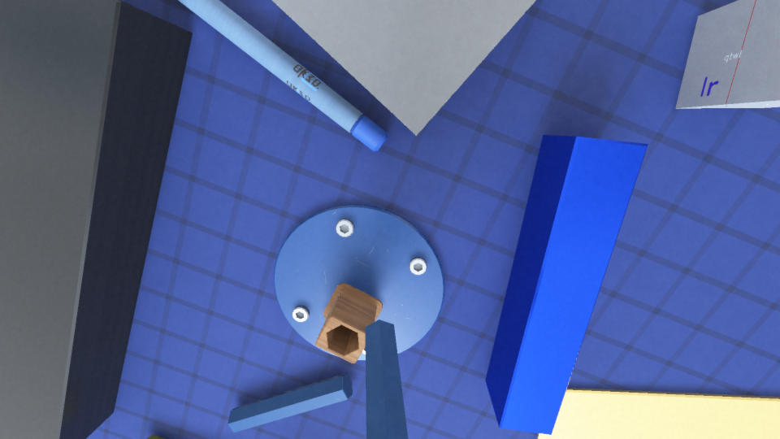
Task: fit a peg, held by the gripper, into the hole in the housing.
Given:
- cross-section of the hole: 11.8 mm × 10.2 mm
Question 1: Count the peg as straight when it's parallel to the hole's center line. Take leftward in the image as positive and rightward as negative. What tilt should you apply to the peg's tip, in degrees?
-10°
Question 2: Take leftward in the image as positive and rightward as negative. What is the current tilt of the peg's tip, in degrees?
10°
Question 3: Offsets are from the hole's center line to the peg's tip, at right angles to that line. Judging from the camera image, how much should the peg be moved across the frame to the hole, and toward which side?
10.8 mm toward the left
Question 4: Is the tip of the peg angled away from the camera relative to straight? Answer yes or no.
no
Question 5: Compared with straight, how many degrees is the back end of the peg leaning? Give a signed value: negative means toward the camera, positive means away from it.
+8°
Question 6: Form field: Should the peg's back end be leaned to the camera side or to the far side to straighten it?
The back end should be leaned 8° to the camera side.
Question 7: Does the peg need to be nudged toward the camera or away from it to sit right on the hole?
Away from it
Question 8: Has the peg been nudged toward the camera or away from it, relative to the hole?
Toward it
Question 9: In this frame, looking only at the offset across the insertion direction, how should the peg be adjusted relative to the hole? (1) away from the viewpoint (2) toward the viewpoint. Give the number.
1
